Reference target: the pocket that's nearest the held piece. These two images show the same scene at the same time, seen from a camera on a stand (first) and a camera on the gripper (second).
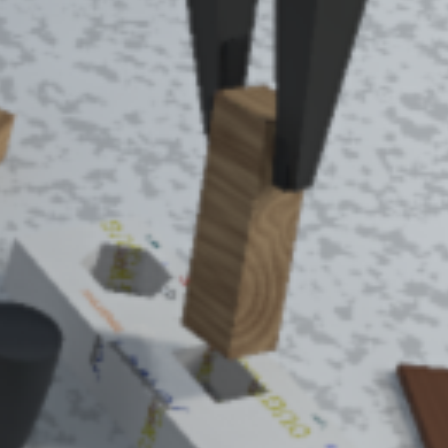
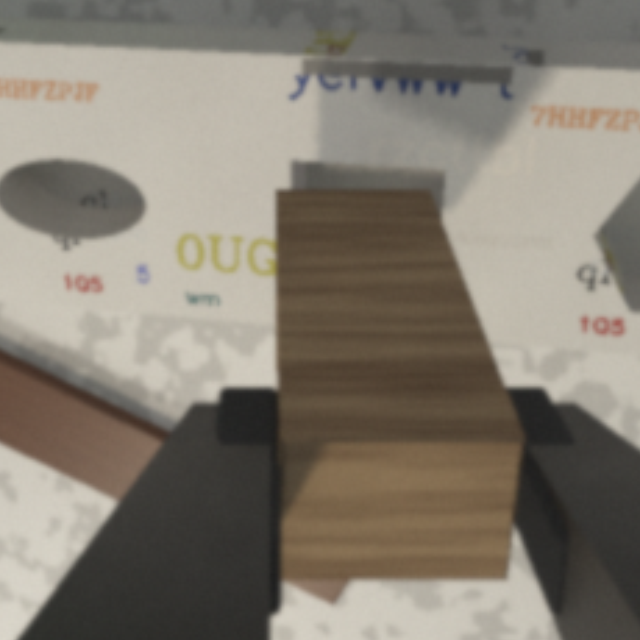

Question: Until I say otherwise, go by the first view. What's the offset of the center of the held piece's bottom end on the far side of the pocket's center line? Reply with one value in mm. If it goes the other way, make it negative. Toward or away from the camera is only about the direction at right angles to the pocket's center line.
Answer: -1.3
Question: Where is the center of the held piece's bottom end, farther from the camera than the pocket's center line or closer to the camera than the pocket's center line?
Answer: closer
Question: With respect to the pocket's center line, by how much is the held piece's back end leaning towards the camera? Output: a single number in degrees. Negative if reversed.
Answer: -8
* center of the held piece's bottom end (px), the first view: (228, 338)
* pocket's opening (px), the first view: (218, 371)
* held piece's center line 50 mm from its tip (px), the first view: (258, 149)
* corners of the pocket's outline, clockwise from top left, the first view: (169, 351), (221, 340), (268, 392), (216, 403)
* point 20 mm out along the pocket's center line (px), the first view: (239, 307)
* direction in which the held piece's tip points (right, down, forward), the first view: [-0.06, 0.88, 0.47]
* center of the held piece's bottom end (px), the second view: (350, 241)
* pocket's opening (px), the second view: (365, 220)
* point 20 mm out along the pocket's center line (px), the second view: (346, 276)
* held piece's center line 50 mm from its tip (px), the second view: (385, 440)
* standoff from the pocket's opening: 11.3 mm
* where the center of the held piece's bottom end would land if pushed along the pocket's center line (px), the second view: (361, 212)
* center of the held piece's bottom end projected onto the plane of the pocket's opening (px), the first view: (216, 374)
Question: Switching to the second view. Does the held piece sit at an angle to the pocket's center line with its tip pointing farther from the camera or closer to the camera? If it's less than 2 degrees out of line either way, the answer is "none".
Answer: farther
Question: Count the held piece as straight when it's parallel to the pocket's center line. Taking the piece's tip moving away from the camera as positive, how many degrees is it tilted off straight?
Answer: 3°
